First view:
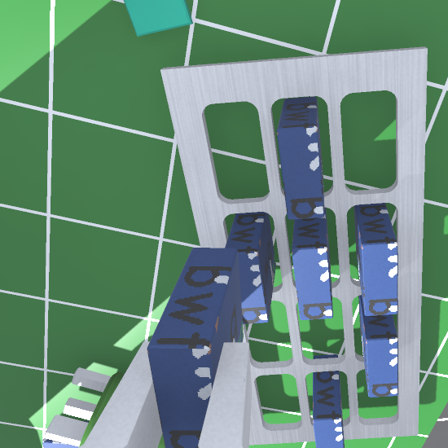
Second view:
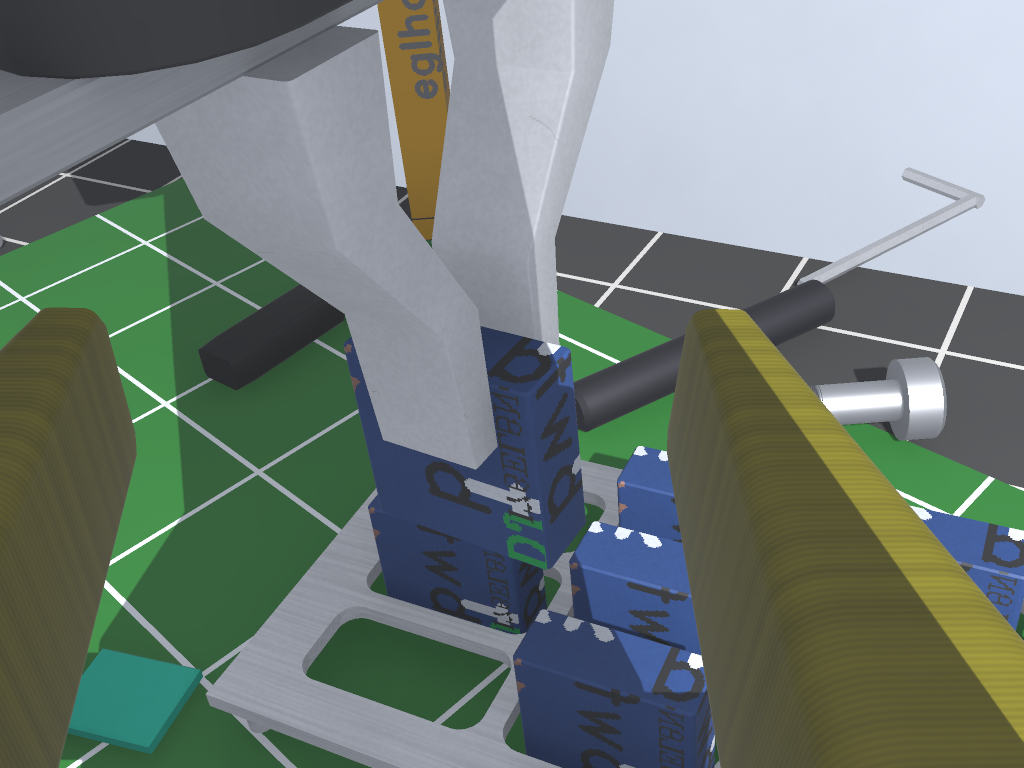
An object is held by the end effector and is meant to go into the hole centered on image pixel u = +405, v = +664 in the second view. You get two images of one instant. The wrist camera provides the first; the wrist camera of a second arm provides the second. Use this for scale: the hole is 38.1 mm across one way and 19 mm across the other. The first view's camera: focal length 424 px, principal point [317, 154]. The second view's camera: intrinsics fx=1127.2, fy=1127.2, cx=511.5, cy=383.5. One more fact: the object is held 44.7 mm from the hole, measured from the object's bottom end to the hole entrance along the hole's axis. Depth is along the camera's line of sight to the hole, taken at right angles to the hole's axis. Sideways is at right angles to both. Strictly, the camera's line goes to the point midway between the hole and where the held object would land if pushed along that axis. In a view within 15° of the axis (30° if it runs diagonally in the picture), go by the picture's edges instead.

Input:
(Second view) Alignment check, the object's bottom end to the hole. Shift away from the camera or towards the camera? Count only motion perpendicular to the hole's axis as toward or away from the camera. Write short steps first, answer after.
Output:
The second view: leading end at [481, 516], hole at [405, 664]
The first view: leading end at [219, 294], hole at [237, 155]
Let g be the gap along the axis, d the offset away from the second view's camera, and s the offset to the right in the second view
s ≈ 17.1 mm
In the second view it looks 18.7 mm out along the axis: 0.66 g + 0.75 d - 0.04 s = 18.7
In the first view it looks 36.8 mm out along the axis: 0.43 g - 0.82 d + 0.37 s = 36.8
Solving: g = 44.9 mm, d = -13.6 mm
Answer: Away
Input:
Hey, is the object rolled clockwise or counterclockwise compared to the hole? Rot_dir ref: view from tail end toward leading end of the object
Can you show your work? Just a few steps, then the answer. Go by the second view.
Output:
Across its leading end, its midline runs from [401, 489] to [569, 546]
Matched to the hole, that would run from [395, 494] to [573, 540]
So it's rolled about 6° clockwise
Answer: Clockwise
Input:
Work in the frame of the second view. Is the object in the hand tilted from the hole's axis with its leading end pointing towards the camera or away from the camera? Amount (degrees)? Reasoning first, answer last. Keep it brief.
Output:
Leading end at [481, 516]
10 mm back along its center line: [473, 467]
If it were straight, that would be at [474, 467]
The difference has a component of 0.2 px away from the camera
At about 4.29 px/mm, that's 0.2 / 4.29 = 0.0 mm
Its tail end leans asin(0.0 / 10) = 0° that way
Answer: 0 degrees
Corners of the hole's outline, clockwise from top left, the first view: [199, 104], [256, 100], [270, 201], [219, 204]
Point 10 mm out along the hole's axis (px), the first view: [231, 167]
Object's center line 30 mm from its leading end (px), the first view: [188, 395]
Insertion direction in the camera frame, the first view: [-0.01, -0.40, 0.92]
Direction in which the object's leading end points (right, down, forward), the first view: [0.00, -0.39, 0.92]
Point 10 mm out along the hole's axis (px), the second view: [397, 627]
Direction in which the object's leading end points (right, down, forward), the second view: [0.10, 0.81, 0.58]
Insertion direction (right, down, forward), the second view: [0.09, 0.81, 0.58]
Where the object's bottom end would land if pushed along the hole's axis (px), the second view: [508, 702]
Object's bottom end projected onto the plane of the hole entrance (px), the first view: [244, 209]
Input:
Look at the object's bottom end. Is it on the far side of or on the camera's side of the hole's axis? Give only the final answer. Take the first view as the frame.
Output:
Far side
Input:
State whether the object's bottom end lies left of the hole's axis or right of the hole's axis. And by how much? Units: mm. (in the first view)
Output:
Right, 8.7 mm
